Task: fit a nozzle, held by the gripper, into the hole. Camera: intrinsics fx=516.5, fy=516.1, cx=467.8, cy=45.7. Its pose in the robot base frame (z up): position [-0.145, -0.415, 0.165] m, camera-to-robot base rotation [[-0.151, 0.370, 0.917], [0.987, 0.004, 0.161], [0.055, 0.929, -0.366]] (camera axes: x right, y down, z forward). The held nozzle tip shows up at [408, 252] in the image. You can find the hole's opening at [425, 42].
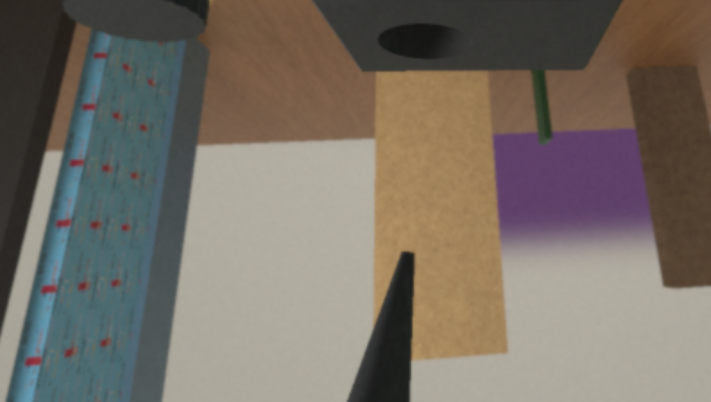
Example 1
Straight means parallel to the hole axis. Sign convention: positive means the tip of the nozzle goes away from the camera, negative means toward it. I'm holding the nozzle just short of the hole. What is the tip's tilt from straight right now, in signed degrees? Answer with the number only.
9
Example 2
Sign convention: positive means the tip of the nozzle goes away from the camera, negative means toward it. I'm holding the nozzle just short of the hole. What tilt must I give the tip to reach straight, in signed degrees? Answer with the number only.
-9
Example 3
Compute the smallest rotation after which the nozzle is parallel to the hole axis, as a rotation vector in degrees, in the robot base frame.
[-10, 8, 1]
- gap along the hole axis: 30.0 mm
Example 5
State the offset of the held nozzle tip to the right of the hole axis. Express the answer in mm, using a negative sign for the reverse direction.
-1.4
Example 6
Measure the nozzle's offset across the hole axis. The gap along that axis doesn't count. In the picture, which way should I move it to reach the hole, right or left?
right
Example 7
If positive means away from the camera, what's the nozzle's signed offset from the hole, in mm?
+14.9 mm
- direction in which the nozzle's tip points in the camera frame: [0.14, -0.84, 0.51]
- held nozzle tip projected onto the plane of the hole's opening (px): [415, 73]
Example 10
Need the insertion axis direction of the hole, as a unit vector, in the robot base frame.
[-0.01, 0.06, -1.00]
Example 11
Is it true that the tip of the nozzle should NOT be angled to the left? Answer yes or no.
no
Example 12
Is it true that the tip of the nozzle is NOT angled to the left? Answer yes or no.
yes
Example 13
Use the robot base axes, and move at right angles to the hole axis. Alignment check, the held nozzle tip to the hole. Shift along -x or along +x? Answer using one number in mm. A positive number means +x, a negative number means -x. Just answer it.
-15.0
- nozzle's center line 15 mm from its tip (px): [386, 362]
